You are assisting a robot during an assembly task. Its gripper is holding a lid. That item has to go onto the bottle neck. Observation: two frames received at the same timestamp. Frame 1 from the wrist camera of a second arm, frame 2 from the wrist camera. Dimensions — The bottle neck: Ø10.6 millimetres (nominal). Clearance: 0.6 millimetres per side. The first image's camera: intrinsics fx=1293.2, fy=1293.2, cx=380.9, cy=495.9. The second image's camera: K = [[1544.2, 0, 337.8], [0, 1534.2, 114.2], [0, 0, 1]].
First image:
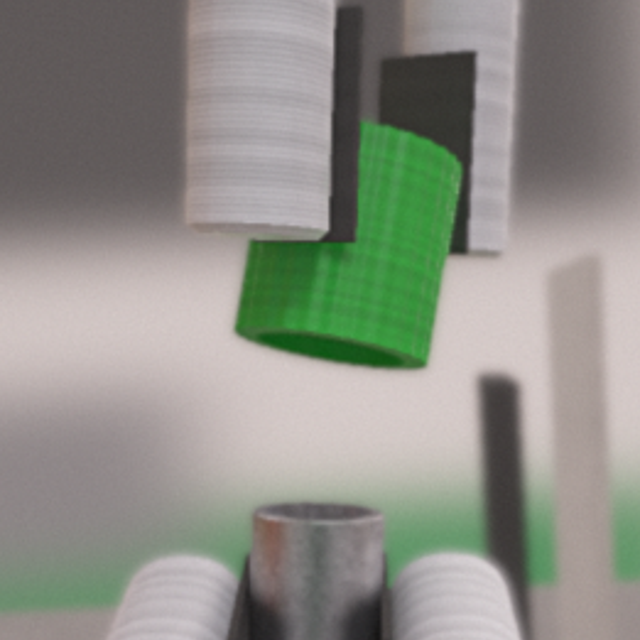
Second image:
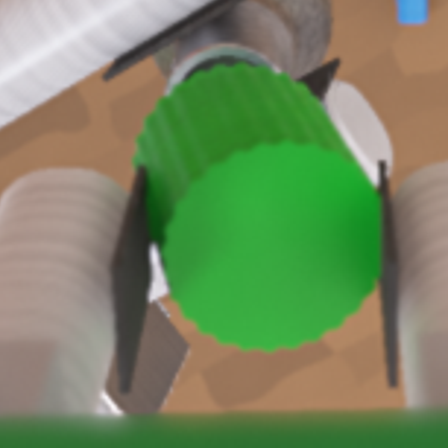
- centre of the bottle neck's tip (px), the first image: x=318, y=510
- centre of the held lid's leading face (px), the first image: x=330, y=350
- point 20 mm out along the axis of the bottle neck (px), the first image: x=325, y=255
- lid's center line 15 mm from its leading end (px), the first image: x=362, y=165
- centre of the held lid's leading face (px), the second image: x=234, y=159
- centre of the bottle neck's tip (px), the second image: x=227, y=104
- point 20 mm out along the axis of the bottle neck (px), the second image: x=213, y=200
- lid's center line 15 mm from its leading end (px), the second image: x=275, y=243
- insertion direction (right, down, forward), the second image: [-0.02, -0.36, 0.93]
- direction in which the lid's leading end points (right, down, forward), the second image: [-0.24, -0.36, 0.90]
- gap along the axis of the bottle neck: 13 mm
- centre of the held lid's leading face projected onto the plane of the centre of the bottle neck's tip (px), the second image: x=241, y=102
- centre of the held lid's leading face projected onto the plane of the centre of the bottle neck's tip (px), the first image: x=325, y=508
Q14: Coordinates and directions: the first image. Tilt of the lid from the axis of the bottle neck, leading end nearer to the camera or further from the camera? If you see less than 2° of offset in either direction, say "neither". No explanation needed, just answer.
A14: nearer
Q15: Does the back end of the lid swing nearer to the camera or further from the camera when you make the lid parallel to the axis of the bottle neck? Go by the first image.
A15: nearer
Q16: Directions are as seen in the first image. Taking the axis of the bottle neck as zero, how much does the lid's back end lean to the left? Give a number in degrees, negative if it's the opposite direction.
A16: -8.1
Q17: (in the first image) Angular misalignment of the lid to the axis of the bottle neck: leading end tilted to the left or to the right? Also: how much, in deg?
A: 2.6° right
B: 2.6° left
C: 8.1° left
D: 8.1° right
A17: C
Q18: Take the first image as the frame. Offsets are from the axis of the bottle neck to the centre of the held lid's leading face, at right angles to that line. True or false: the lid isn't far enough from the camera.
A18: False
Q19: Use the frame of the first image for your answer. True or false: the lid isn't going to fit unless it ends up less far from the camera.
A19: True
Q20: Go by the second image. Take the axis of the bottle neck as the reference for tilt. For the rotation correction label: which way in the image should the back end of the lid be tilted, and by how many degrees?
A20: Left, 13.1°
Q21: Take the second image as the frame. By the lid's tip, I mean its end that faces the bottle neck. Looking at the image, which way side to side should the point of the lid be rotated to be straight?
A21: Right
